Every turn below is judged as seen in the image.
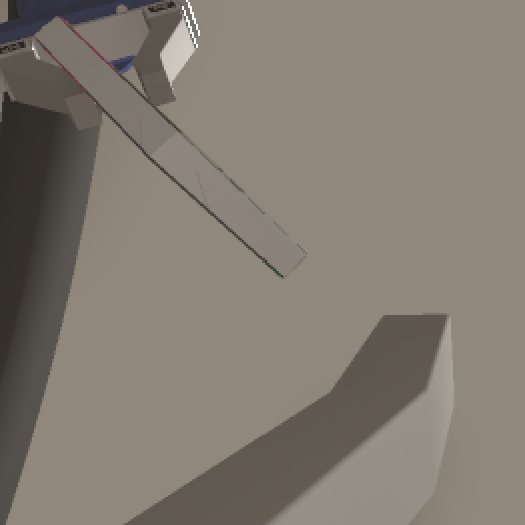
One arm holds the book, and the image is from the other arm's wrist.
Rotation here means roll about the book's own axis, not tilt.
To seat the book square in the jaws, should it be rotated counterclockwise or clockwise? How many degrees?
22 degrees clockwise
